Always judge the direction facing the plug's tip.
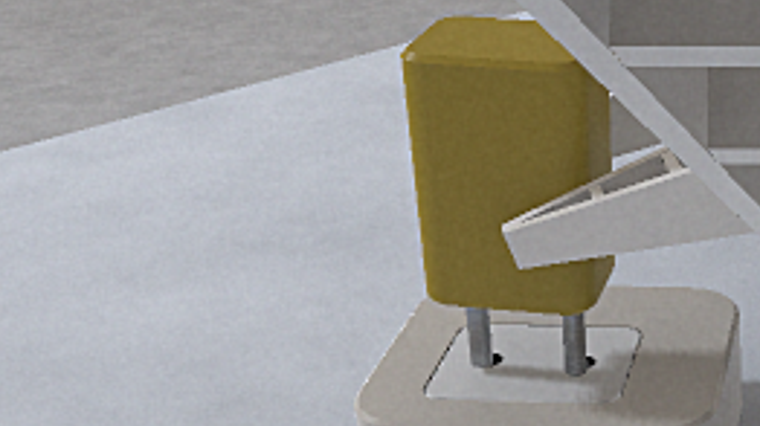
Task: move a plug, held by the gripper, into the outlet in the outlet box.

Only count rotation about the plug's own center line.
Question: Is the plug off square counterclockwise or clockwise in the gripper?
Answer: counterclockwise
